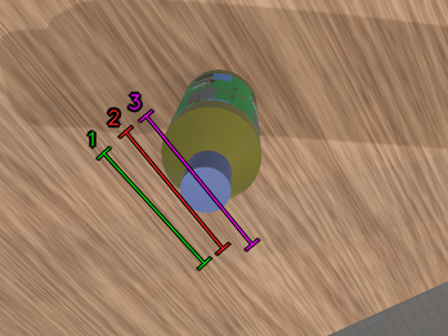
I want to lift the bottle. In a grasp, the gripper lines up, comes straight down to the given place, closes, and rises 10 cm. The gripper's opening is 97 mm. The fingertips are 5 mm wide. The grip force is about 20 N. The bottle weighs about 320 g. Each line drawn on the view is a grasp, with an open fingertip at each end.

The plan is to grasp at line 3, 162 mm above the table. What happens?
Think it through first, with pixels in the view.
Open fingertips: (146, 115) and (252, 244)
Way in: clear.
The fingers overlap it by 6 mm from their tips.
Width at the pads: 27 mm
Once gripped, the pads press on it head-on.
Weight: about 320 g
Center of mass: (215, 133), 1 mm horizontally from the middle of where it's gripped
The pads can hold that.
Answer: It's held firmly, and lifts cleanly.
